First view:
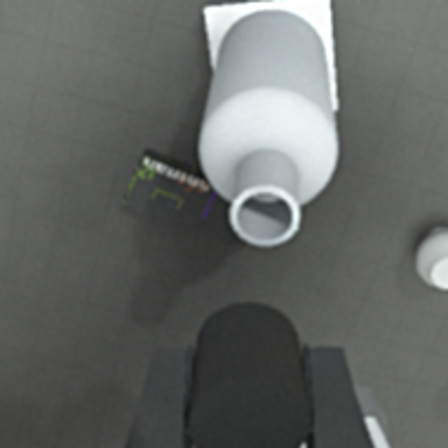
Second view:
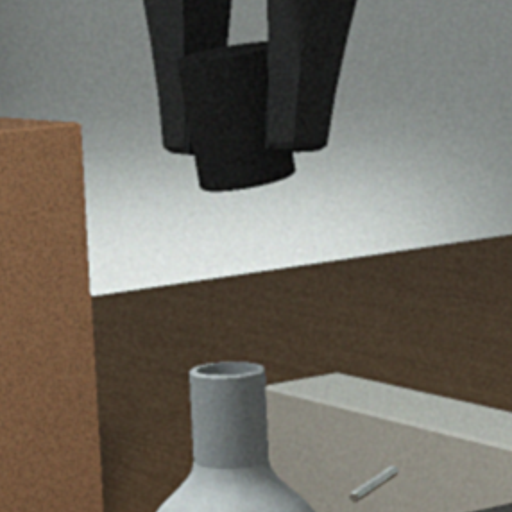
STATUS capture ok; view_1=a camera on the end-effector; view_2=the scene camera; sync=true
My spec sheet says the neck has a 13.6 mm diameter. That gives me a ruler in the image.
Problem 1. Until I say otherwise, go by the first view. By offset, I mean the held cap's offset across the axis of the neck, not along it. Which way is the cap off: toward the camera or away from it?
Away from the camera, 5.7 mm.
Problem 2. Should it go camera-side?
Yes.
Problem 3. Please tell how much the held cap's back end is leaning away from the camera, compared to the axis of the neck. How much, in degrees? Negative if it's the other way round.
-8
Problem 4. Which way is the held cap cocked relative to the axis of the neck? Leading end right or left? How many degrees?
Left, 2°
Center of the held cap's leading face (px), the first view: (247, 346)
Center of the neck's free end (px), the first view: (265, 216)
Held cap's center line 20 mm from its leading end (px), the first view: (248, 415)
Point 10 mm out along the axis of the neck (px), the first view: (263, 244)
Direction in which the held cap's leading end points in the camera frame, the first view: [0.01, -0.32, 0.95]
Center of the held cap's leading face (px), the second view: (247, 180)
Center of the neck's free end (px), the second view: (227, 369)
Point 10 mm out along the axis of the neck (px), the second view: (224, 314)
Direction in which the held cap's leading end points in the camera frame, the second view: [0.19, 0.95, 0.24]
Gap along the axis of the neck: 33.6 mm
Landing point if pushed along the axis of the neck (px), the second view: (255, 364)
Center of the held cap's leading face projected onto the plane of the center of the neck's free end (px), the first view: (255, 241)
